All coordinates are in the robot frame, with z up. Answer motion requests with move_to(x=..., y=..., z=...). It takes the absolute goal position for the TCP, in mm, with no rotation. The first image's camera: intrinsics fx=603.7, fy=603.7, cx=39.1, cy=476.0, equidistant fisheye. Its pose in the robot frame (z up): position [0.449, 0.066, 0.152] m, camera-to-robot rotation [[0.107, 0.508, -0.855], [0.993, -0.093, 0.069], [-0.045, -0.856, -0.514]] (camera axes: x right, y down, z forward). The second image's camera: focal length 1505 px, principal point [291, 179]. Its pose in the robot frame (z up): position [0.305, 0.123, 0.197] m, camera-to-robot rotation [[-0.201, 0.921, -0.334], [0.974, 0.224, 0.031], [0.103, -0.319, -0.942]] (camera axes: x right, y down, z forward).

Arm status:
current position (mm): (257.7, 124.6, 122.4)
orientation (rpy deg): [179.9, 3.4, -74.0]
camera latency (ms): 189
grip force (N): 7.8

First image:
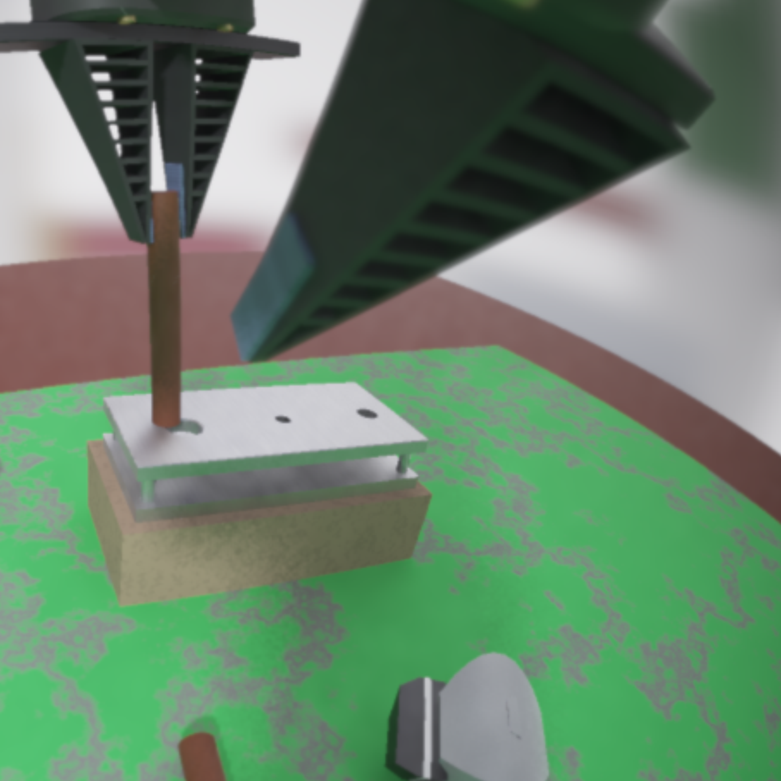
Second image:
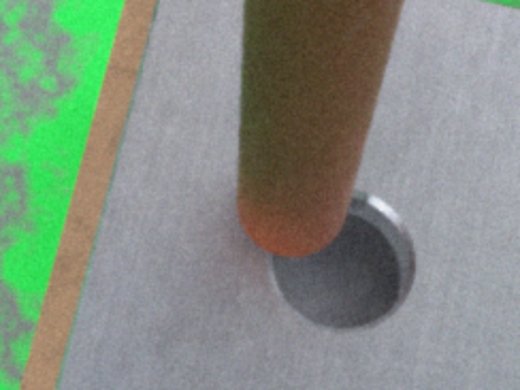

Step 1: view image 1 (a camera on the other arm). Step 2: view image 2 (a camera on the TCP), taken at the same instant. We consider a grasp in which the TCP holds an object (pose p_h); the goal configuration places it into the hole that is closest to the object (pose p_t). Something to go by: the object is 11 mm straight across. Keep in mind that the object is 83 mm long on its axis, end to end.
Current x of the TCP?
257.7

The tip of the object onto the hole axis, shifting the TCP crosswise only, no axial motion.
move_to(x=261.8, y=130.6, z=122.4)
